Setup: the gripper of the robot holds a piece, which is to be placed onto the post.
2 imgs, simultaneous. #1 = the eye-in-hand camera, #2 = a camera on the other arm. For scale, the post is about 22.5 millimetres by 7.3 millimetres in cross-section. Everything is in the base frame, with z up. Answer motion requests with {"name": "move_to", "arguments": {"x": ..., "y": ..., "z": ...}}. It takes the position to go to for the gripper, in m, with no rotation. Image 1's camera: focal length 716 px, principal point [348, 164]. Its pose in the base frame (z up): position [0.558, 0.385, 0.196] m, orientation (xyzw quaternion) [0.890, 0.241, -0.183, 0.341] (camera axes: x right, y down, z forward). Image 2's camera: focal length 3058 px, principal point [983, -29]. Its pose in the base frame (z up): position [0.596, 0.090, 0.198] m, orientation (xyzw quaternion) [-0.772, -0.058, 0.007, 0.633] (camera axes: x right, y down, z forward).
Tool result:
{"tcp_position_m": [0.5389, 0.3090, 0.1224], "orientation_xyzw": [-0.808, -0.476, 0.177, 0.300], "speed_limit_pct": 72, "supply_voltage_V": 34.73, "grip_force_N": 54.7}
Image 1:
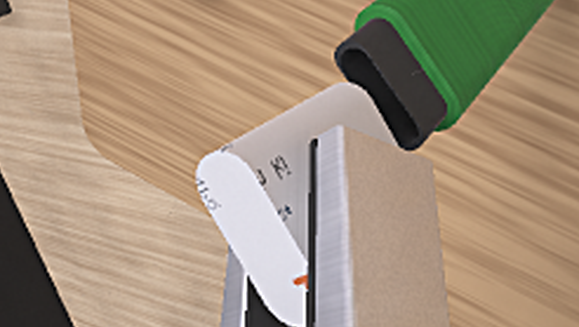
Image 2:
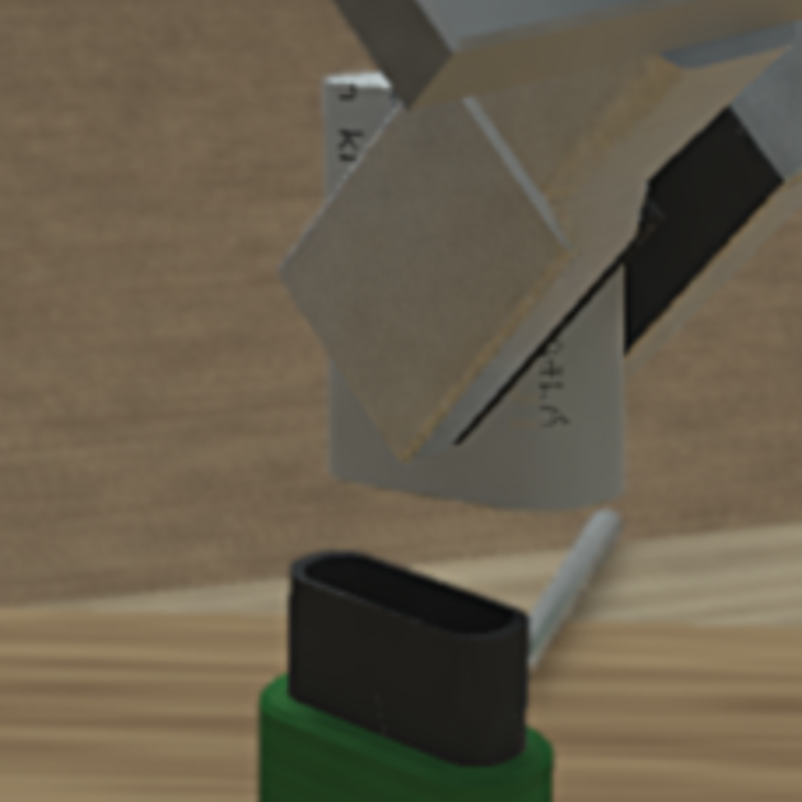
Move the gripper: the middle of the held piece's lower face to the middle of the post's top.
{"name": "move_to", "arguments": {"x": 0.5333, "y": 0.3114, "z": 0.1120}}
